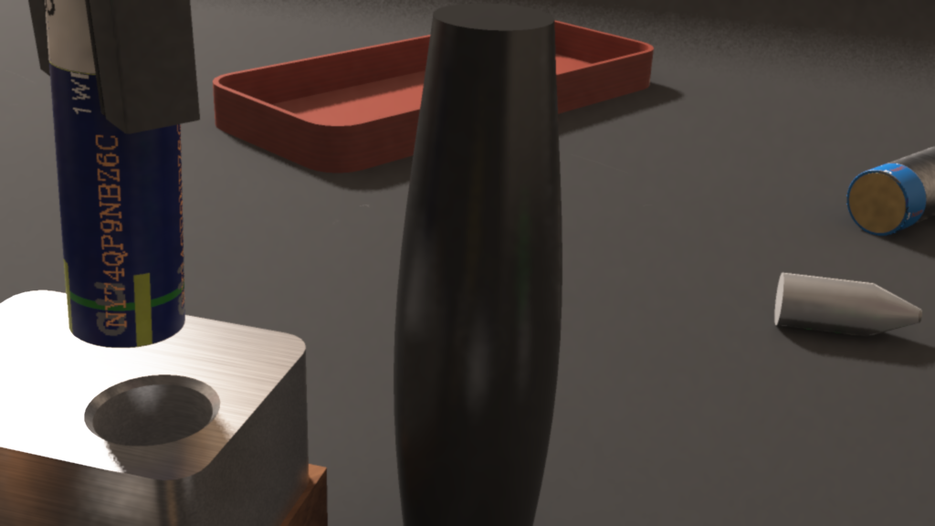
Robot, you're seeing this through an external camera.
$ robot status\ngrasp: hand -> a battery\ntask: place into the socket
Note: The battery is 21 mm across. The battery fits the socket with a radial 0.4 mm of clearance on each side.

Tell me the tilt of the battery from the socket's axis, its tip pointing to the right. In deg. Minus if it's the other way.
-3

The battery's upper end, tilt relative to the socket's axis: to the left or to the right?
Right

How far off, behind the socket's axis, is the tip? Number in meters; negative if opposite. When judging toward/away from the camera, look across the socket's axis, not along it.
0.0095

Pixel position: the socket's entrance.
[152, 408]

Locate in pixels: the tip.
[127, 323]

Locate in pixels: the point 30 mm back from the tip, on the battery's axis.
[120, 172]

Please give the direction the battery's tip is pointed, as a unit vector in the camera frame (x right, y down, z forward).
[-0.08, 0.91, 0.40]

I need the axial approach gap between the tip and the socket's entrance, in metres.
0.0133 m

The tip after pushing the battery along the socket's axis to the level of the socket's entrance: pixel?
[134, 384]
